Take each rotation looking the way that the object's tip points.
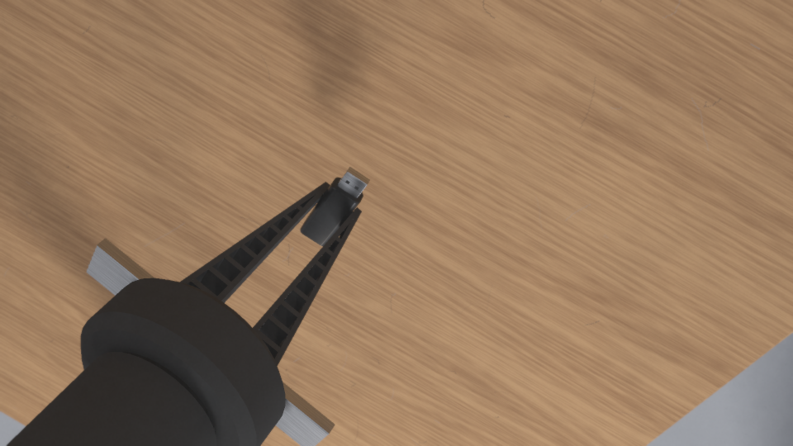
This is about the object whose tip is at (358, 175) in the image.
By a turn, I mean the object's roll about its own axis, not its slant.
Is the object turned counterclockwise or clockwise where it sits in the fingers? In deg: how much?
clockwise, 9°
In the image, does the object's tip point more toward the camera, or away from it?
toward
